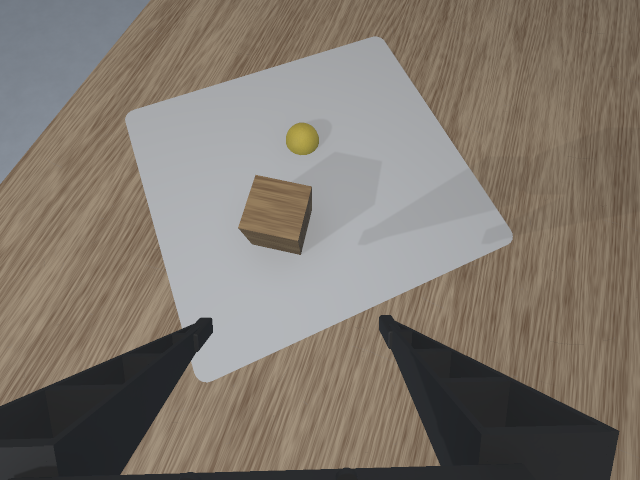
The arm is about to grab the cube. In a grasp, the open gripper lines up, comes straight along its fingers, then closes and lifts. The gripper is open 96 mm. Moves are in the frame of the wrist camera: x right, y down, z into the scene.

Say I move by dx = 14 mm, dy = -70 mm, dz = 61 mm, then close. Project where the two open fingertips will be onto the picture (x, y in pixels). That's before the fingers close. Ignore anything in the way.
(261, 214) and (378, 213)

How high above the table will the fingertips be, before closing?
33 mm

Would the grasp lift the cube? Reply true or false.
false

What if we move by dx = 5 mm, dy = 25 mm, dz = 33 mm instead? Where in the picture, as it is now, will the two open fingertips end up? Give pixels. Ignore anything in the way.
(239, 344) and (374, 342)

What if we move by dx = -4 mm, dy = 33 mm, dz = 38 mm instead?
(228, 353) and (360, 351)
